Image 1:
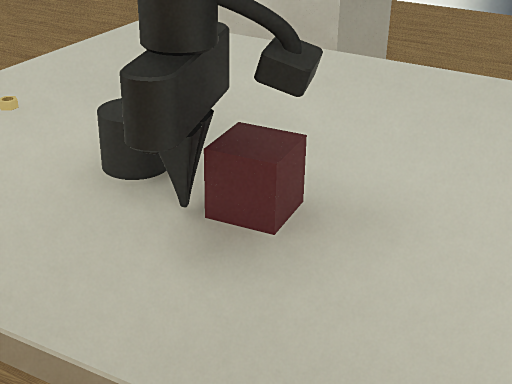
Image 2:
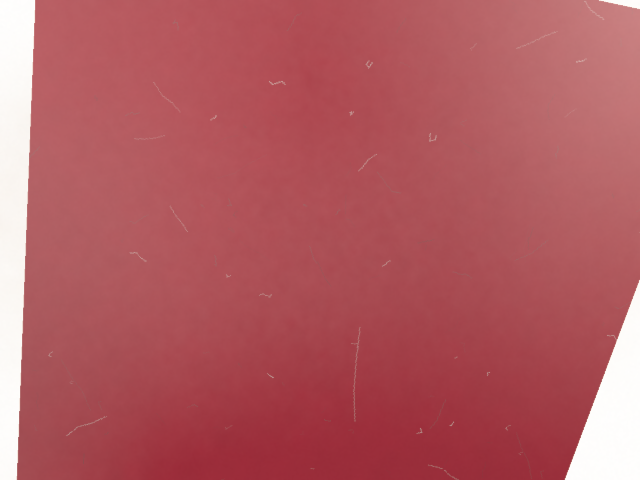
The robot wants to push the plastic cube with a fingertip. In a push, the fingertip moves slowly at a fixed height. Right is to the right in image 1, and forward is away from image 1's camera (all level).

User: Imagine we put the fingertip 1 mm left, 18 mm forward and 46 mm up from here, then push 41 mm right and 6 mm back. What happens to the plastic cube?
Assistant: It slides along with almost no turn.
